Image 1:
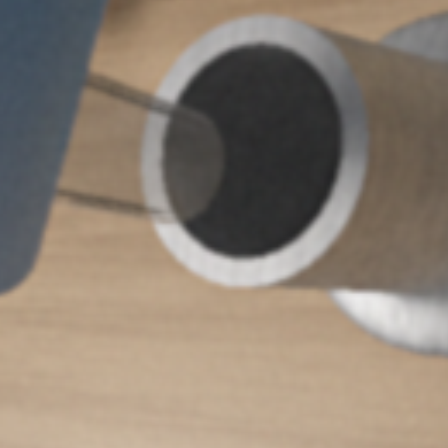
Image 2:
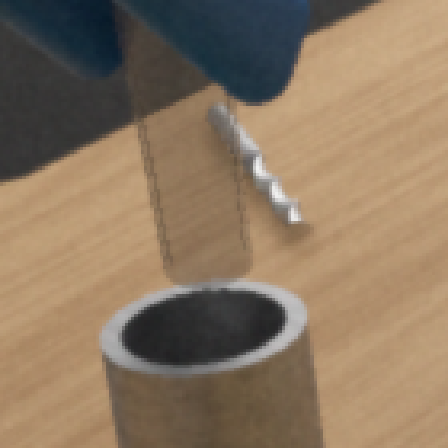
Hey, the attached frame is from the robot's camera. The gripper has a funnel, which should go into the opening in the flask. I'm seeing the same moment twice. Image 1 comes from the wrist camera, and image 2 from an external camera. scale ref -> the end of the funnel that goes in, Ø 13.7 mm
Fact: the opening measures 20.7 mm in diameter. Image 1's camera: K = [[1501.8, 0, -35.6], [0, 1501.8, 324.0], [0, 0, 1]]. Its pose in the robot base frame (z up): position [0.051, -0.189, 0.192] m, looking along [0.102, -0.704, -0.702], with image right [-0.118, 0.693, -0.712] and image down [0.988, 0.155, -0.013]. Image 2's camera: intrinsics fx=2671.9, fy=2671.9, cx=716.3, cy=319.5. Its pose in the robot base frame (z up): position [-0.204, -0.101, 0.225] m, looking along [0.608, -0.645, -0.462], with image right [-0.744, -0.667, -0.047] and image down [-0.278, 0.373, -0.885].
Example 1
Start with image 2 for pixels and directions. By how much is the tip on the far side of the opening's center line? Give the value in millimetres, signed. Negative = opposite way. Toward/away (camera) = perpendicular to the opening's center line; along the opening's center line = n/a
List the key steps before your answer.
Image 2: tip at (208, 266), opening at (204, 326)
Image 1: tip at (173, 166), opening at (247, 151)
Let g be the gap along the axis, d the offset away from image 2's camera, and s the offset to the right in image 2
s ≈ 1.7 mm
In image 2 it looks 7.3 mm out along the axis: 0.89 g + 0.45 d = 7.3
In image 1 it looks 2.5 mm across the axis (down is positive): 0.85 d - 0.52 s = 2.5
Solving: g = 6.2 mm, d = 4.0 mm
Answer: 4.0

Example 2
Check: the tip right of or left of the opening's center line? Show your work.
Tip at (208, 266), opening at (204, 326)
Gap along the axis ≈ 6.2 mm
Pushed straight in, it lands at (215, 310)
Its miss has a component of 13.7 px right
Scale that way ≈ 8.11 px/mm
Offset = 13.7 / 8.11 = 1.7 mm
Answer: right

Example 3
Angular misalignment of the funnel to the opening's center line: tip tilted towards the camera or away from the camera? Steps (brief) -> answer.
If it were straight, the funnel would be seen about 65° from end-on
It's seen about 59° from end-on
Its tail end leans 65 - 59 = 6° towards the camera, so its tip points away from the camera
Answer: away
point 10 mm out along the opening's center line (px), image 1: (183, 141)
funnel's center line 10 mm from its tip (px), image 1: (110, 148)
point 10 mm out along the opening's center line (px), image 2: (193, 254)
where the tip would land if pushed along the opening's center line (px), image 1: (213, 171)
